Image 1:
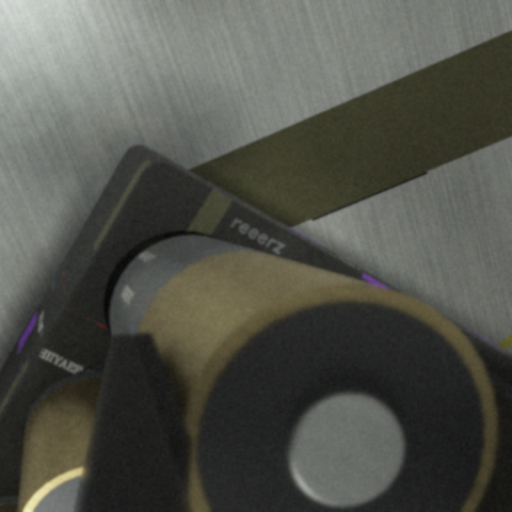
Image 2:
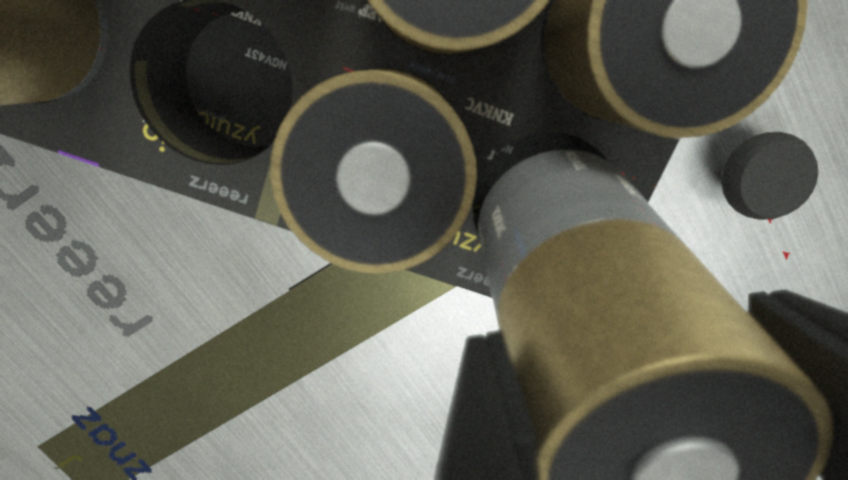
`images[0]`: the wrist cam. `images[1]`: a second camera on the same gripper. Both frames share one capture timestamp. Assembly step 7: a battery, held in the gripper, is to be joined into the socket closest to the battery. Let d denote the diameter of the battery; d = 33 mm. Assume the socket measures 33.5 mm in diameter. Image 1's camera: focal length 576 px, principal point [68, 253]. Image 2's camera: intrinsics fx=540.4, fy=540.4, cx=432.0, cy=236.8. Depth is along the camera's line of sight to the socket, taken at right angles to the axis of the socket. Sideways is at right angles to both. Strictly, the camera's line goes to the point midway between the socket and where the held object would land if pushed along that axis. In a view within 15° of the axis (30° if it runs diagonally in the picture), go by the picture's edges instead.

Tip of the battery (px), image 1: [189, 314]
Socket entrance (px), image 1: [178, 303]
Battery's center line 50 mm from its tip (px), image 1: [294, 405]
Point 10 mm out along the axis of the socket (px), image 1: [188, 321]
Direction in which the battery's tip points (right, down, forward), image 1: [-0.05, -0.11, 0.99]
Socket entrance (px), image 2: [546, 206]
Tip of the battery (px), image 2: [556, 224]
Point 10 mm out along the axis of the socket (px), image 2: [556, 218]
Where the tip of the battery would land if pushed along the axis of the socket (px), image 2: [545, 212]
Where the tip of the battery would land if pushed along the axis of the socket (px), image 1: [179, 298]
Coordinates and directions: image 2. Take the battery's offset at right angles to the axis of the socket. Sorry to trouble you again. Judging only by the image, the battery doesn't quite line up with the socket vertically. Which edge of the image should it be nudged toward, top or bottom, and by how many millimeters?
Top, 1.3 mm
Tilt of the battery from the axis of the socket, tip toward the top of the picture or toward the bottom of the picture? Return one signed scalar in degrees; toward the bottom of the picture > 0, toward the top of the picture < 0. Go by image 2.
-11
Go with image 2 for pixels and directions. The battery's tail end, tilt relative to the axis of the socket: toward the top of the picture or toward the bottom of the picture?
Down
